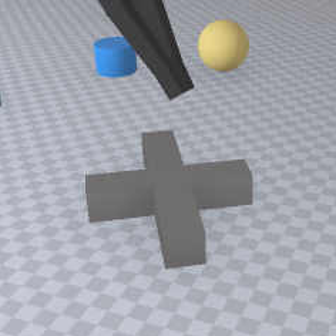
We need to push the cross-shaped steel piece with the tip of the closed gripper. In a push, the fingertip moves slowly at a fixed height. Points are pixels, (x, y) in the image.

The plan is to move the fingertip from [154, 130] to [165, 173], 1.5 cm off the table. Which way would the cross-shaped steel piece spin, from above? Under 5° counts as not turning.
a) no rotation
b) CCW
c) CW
a
